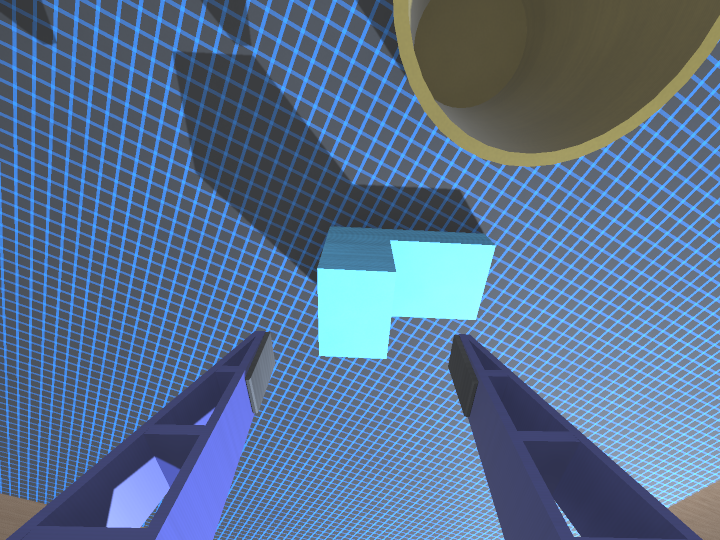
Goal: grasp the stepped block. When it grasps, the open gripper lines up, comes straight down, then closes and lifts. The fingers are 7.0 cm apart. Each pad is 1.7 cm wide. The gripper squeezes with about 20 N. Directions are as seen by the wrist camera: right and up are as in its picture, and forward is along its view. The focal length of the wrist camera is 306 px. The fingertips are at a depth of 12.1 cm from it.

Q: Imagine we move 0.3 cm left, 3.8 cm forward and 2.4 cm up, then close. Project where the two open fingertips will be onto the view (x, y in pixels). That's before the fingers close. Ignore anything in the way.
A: (288, 283) and (423, 285)

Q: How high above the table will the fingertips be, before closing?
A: 3.2 cm

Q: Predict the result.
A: It's held firmly, and lifts cleanly.
